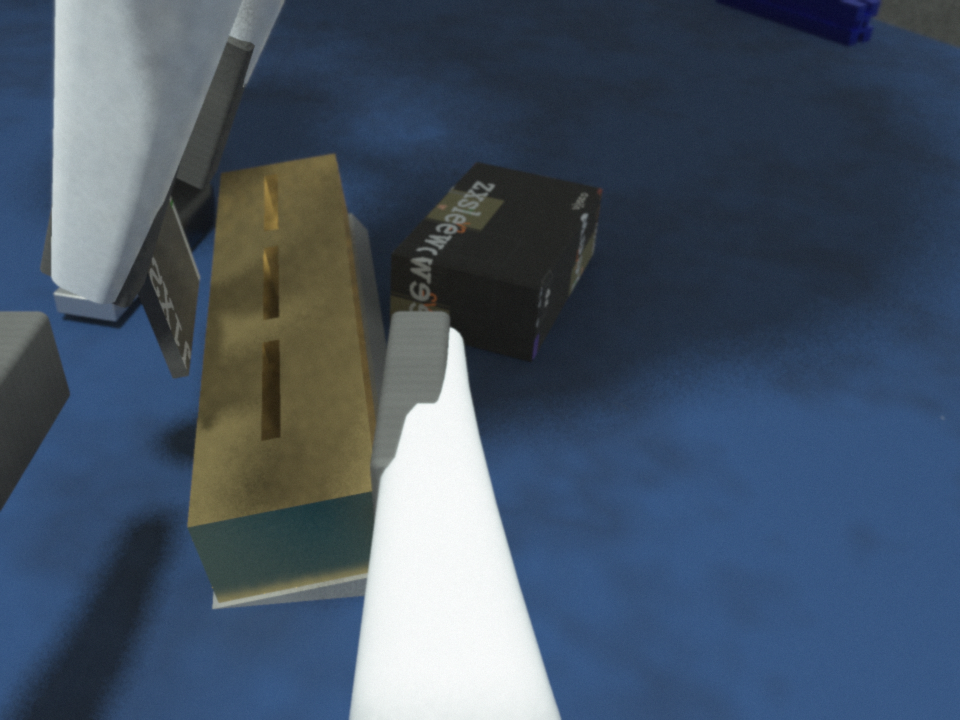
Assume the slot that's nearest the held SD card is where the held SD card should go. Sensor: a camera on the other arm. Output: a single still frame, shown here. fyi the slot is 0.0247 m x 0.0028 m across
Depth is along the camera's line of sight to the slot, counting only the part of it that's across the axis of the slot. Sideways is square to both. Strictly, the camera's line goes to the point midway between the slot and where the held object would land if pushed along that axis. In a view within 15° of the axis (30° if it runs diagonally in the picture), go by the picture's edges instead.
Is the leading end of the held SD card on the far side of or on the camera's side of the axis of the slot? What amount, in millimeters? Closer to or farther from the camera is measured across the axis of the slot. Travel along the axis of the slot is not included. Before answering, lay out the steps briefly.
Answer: Leading end at [187, 325], slot at [271, 386]
Gap along the axis ≈ 15.6 mm
Pushed straight in, it lands at [217, 410]
Its miss has a component of 6.0 px towards the camera
Scale that way ≈ 3.92 px/mm
Offset = 6.0 / 3.92 = 1.5 mm
Answer: camera's side, 1.5 mm

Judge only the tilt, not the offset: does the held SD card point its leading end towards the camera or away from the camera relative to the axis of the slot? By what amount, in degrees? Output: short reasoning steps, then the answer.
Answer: Leading end at [187, 325]
10 mm back along its center line: [164, 265]
If it were straight, that would be at [166, 264]
The difference has a component of 0.6 px towards the camera
At about 3.56 px/mm, that's 0.6 / 3.56 = 0.2 mm
Its rear end leans asin(0.2 / 10) = 1° that way, so its leading end points away from the camera
Answer: away, 1°

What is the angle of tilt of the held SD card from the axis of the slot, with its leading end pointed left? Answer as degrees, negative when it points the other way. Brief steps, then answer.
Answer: Leading end at [187, 325]
10 mm back along its center line: [164, 265]
If it were straight, that would be at [166, 264]
The difference has a component of 1.8 px left
At about 7.78 px/mm, that's 1.8 / 7.78 = 0.2 mm
Its rear end leans asin(0.2 / 10) = 1° that way, so its leading end points right
Answer: -1

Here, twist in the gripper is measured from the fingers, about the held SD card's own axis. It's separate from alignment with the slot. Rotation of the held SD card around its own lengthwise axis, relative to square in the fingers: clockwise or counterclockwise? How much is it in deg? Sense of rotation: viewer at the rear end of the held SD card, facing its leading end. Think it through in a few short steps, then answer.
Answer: Across its leading end, its midline runs from [180, 326] to [195, 323]
Square in the fingers, that would run from [180, 325] to [194, 325]
So it's rolled about 19° counterclockwise
Answer: counterclockwise, 19°

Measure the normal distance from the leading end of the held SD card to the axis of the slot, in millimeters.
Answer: 8.7 mm
